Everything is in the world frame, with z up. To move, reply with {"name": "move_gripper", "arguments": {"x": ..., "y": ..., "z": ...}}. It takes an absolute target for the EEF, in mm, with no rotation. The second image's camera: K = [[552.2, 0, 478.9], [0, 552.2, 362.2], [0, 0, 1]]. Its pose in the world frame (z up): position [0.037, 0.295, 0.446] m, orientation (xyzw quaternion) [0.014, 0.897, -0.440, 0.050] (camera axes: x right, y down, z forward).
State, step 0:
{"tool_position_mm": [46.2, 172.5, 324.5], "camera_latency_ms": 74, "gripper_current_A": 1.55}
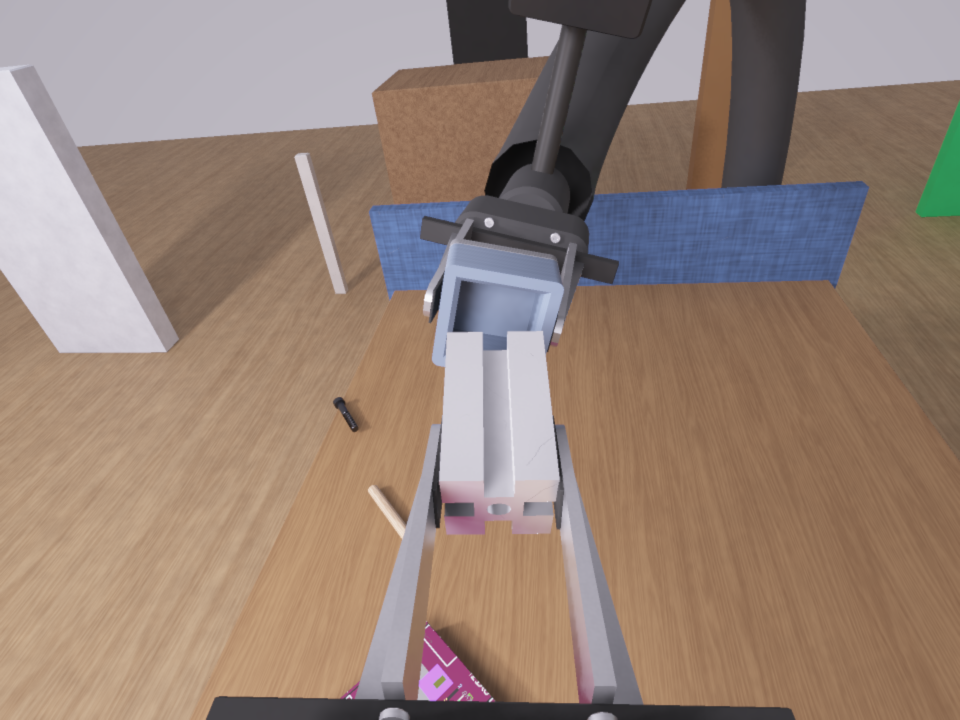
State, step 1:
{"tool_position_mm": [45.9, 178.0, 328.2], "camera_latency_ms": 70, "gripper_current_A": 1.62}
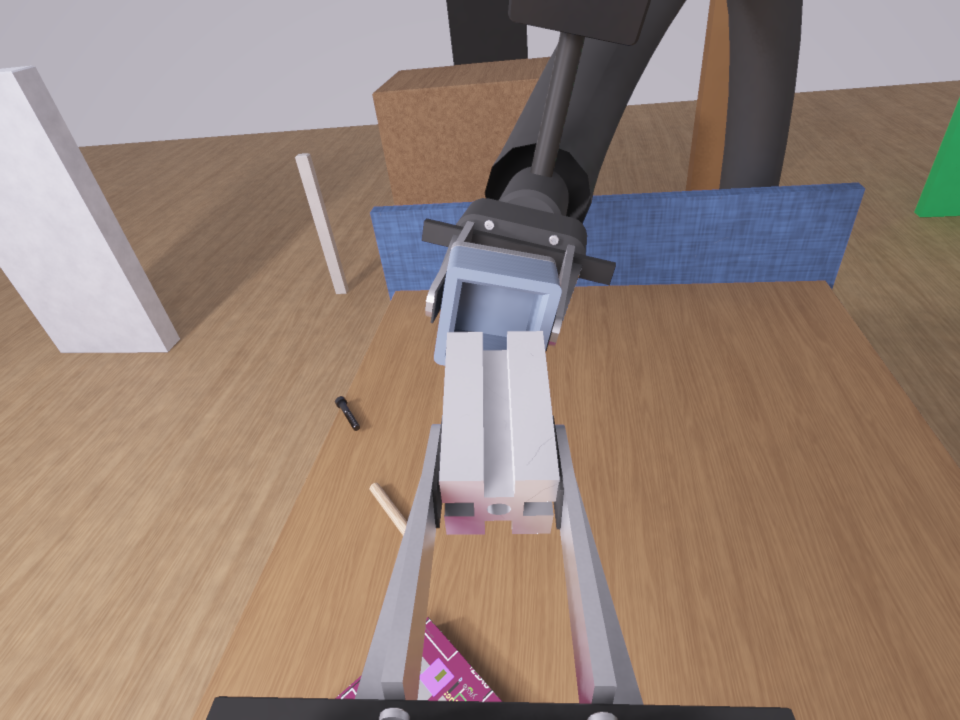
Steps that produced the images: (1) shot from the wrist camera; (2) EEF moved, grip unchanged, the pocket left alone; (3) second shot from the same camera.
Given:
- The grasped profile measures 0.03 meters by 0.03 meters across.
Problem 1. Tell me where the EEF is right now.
[45.9, 178.0, 328.2]
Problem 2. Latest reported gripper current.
1.62 A
